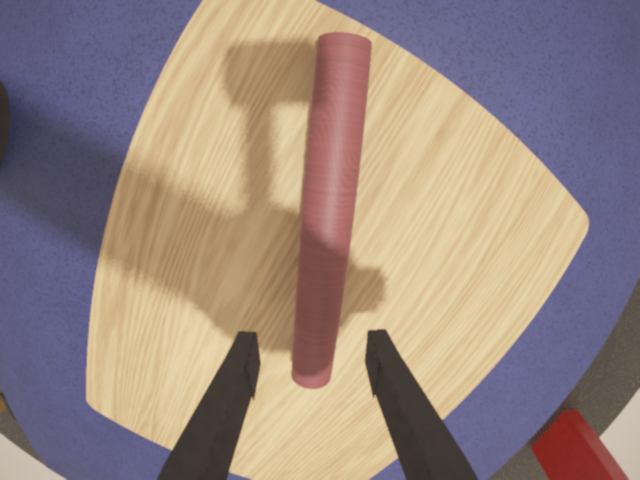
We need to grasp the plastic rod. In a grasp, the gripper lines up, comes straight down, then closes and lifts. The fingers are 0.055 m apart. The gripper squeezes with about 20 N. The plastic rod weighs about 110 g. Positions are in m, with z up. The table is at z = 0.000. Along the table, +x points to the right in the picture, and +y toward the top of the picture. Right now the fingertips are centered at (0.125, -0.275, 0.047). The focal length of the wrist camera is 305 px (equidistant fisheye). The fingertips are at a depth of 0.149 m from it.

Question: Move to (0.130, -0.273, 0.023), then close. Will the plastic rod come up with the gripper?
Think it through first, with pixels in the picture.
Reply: Open fingertips: (273, 319) and (367, 317)
Their height above the table: 0.023 m
Way in: clear.
The fingers overlap it by 0.005 m from their tips.
They meet a corner or a slope.
That's too steep for friction to hold.
Answer: No
